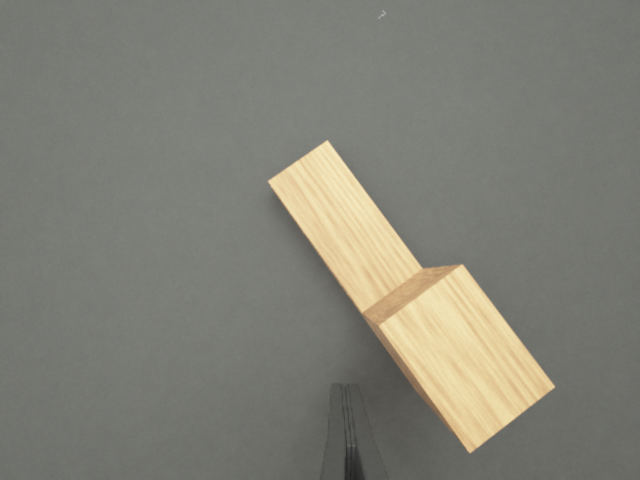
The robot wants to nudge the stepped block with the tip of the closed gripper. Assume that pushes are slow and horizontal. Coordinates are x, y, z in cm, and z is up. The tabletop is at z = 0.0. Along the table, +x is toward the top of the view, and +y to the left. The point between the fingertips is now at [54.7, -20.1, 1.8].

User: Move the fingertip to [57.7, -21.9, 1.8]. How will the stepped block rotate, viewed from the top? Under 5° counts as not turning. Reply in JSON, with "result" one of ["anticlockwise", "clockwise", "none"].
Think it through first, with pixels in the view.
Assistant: The push goes from [344, 401] to [389, 323].
In the view, it goes mostly up.
The center of mass is at [404, 302].
The push's line passes through the center of mass.
Pushing up, through the center of mass, slides it with almost no turn.
Answer: {"result": "none"}
